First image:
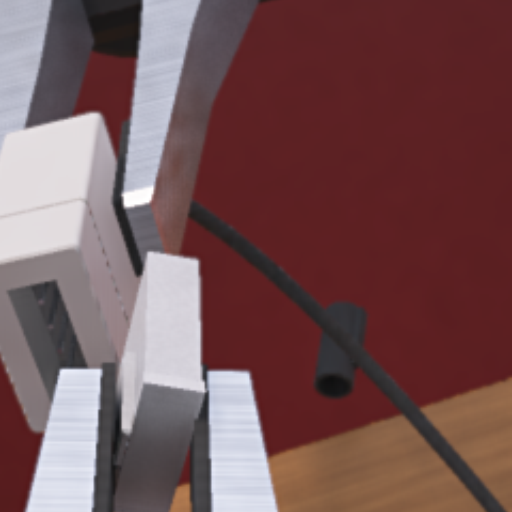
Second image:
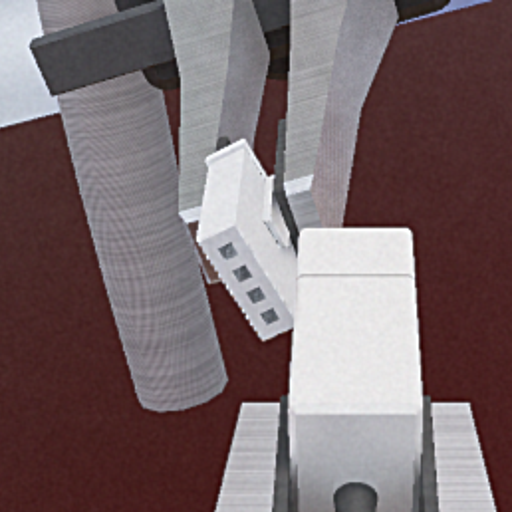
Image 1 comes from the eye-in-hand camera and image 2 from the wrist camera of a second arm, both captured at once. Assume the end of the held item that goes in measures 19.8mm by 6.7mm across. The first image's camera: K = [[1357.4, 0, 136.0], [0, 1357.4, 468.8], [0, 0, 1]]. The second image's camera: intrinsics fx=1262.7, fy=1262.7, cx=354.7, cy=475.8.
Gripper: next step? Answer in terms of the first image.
Swing the held item's back end 2 deg left and 3 deg towards the camera, pivoting on its leading end. Roll it 27 deg counterclockwise, as seen from its back end. Move the held item 13.6 mm left and 9.0 mm away from the camera. Then slide it straight in.
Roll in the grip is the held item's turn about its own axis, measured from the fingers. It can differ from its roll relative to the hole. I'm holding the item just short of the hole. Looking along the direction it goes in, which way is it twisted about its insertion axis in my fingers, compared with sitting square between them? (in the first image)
Clockwise
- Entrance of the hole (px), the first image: (54, 345)
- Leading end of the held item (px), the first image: (157, 315)
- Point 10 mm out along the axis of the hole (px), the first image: (46, 387)
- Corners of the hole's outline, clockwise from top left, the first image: (6, 290), (55, 279), (98, 396), (52, 405)
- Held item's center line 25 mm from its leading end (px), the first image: (156, 437)
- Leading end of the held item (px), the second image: (249, 284)
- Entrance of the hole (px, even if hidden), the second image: (355, 311)
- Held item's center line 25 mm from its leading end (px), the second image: (256, 209)
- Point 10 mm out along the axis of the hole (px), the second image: (355, 275)
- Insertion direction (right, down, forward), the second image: [0.00, 0.67, -0.75]
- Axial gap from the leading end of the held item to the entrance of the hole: 2.7 mm
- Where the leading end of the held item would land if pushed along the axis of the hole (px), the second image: (248, 294)
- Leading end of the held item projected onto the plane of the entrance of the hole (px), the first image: (158, 304)
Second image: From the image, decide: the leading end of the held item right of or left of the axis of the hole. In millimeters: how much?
Left, 16.2 mm
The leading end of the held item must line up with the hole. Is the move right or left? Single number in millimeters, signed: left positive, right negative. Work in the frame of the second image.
-16.2
